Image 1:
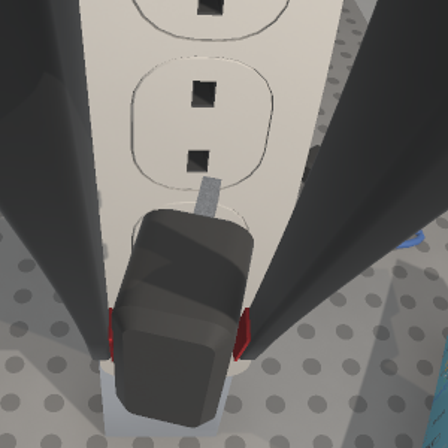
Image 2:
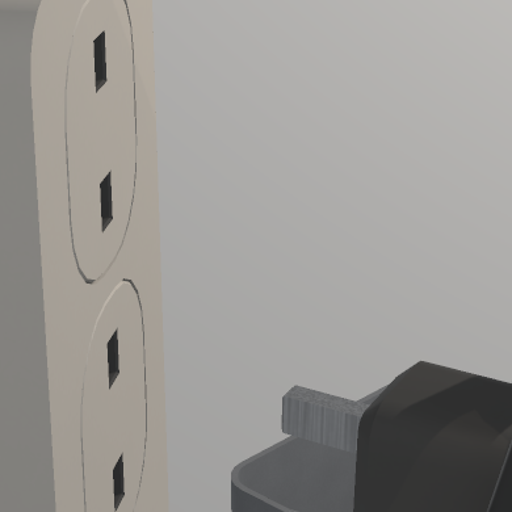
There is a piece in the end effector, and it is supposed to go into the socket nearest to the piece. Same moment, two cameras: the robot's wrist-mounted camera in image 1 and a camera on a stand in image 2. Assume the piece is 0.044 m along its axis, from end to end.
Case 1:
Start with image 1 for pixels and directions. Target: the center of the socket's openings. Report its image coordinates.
[200, 129]

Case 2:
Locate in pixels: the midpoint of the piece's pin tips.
[207, 219]

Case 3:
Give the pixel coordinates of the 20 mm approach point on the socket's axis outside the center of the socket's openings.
[207, 182]

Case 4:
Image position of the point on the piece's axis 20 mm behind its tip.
[190, 286]

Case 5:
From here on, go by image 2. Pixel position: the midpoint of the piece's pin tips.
[283, 470]

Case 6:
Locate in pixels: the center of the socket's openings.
[116, 421]

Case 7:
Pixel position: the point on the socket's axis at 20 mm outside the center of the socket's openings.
[240, 434]

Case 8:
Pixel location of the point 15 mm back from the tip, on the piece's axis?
[373, 497]

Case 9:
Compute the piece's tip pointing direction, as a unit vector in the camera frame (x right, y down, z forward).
[-0.87, -0.19, 0.45]

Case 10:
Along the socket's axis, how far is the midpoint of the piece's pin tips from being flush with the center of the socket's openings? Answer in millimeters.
26.8 mm

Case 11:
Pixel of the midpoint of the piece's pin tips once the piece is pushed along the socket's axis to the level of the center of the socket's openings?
[117, 452]

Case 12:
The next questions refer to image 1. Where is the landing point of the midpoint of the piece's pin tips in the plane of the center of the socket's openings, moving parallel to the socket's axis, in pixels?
[198, 145]

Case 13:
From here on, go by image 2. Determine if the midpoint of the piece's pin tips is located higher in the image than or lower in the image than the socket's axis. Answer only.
Lower

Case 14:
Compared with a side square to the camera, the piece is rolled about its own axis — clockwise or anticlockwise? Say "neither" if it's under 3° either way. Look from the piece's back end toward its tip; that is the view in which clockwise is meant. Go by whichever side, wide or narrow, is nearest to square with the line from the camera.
Anticlockwise

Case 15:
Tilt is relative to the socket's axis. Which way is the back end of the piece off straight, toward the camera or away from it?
Toward the camera, by 12°.

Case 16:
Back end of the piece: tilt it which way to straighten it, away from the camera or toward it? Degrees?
Away from the camera, 12°

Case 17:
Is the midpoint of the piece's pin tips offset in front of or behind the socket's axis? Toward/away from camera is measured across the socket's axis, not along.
Behind

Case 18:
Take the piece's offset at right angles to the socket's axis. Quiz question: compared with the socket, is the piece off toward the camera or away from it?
Away from it

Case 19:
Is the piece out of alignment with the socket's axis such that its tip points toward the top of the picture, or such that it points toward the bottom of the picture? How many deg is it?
9° up

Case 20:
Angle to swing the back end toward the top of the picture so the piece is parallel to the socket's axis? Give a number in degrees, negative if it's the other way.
9

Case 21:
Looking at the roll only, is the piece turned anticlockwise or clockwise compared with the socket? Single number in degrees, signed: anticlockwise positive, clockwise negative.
0

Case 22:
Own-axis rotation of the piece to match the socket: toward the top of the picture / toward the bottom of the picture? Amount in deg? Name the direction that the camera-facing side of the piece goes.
0°
